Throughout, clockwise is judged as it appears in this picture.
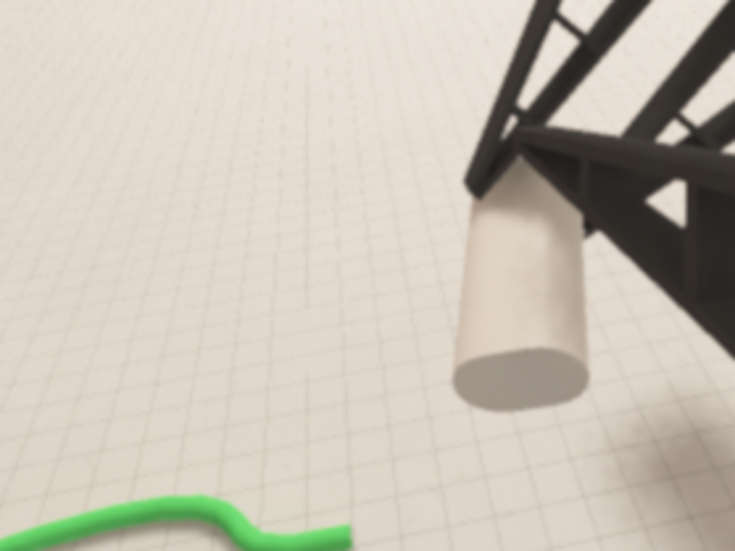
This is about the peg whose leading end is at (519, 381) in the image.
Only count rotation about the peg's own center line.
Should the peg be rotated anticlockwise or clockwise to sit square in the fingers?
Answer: anticlockwise
